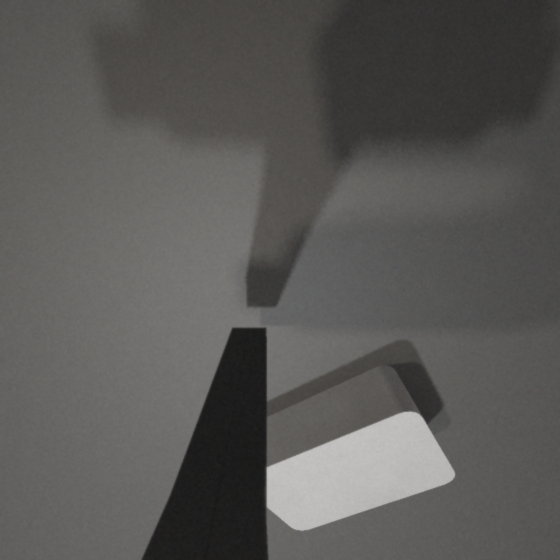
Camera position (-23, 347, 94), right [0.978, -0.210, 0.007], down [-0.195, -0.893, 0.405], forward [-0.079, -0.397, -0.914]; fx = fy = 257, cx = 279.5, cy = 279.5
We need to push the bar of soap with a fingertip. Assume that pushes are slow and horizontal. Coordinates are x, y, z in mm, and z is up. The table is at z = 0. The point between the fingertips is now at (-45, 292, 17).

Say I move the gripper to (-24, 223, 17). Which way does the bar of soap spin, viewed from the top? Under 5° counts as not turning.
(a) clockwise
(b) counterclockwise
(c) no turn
c

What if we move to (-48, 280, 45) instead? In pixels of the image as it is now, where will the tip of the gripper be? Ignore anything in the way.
(240, 434)
